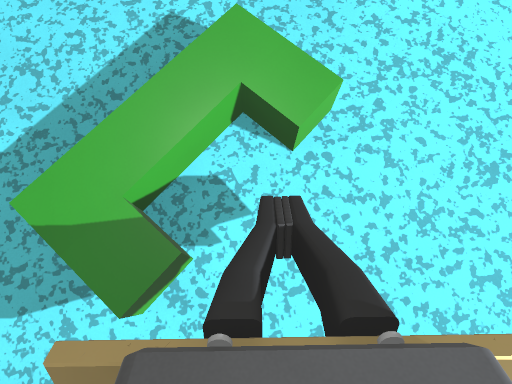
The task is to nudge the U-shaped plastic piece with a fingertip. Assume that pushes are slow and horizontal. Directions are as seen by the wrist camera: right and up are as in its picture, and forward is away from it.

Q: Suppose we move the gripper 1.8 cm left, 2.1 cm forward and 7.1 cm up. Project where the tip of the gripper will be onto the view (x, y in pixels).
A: [236, 46]

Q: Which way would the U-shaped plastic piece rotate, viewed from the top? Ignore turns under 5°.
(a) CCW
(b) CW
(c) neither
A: a
